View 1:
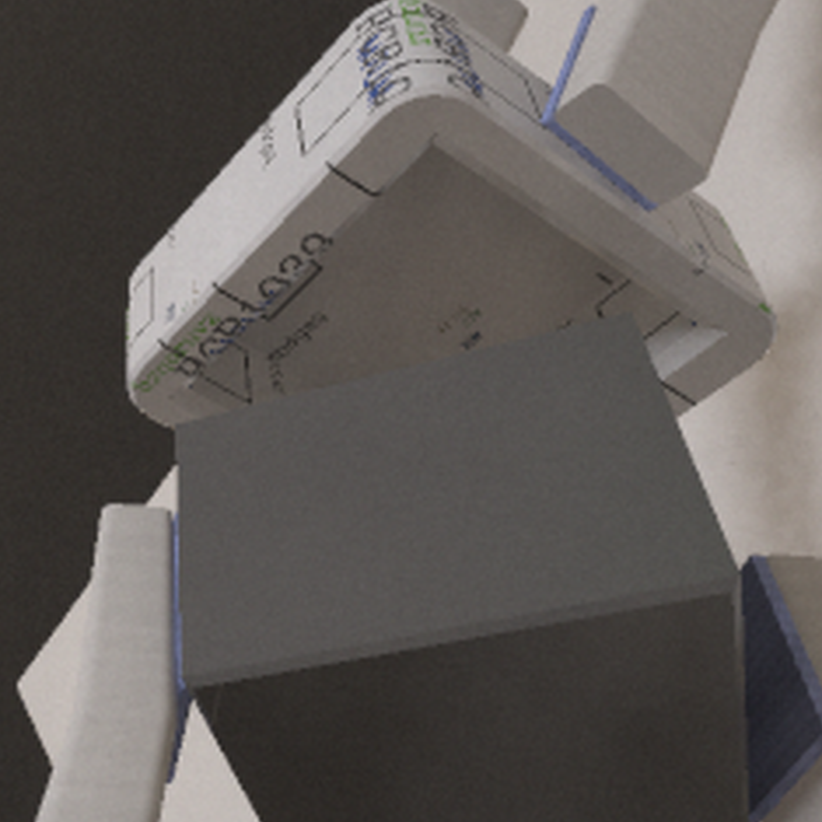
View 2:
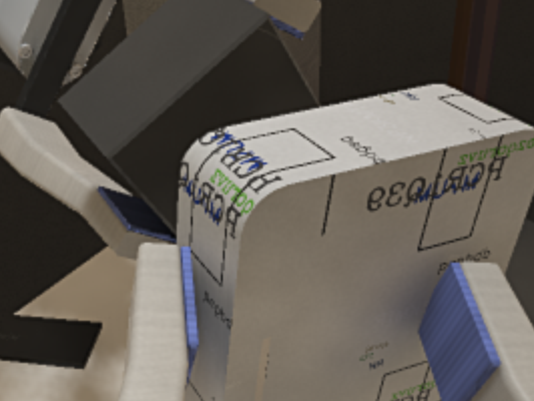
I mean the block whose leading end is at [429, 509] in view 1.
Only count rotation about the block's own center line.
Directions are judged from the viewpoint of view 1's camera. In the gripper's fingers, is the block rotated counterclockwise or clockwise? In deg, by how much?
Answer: counterclockwise, 25°
